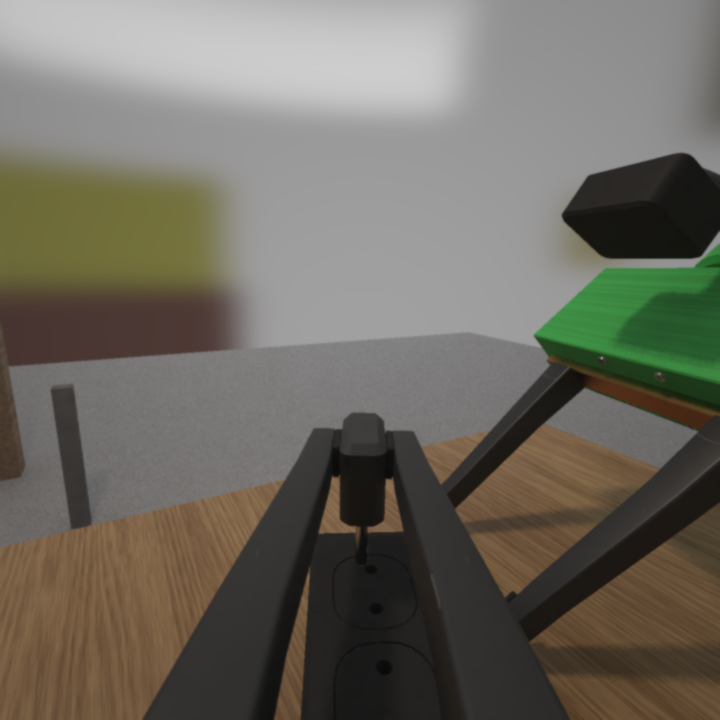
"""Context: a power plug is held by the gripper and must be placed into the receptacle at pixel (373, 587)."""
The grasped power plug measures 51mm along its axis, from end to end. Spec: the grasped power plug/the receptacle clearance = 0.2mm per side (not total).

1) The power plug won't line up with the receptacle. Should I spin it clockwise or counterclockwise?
Spin it 5° counterclockwise.
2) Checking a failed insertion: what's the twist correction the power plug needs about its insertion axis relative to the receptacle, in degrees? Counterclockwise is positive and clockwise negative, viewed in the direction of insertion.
5°
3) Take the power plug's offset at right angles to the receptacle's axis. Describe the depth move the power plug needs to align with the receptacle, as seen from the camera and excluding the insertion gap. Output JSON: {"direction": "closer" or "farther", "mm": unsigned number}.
{"direction": "closer", "mm": 17.6}
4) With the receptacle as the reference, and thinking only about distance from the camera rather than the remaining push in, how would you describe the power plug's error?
Further from the camera than the target
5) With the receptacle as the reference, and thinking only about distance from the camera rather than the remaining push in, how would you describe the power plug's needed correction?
Closer to the camera
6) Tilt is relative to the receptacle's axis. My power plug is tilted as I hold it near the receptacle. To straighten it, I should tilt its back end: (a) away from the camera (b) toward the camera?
a
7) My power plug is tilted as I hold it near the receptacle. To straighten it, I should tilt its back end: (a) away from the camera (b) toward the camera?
a
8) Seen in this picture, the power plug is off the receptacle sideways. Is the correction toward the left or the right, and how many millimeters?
Toward the right, 5.1 mm
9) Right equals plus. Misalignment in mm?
-5.1 mm
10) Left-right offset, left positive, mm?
5.1 mm
